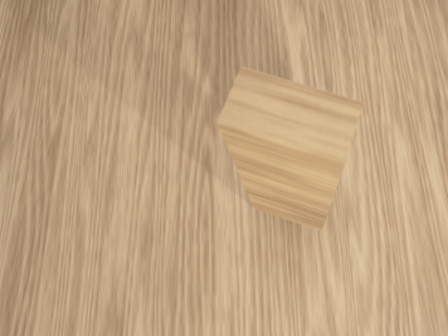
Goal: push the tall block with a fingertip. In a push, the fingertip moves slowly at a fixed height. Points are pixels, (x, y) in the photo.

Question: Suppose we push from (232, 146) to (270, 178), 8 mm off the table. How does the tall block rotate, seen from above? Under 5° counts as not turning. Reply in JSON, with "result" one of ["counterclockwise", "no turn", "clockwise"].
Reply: {"result": "no turn"}
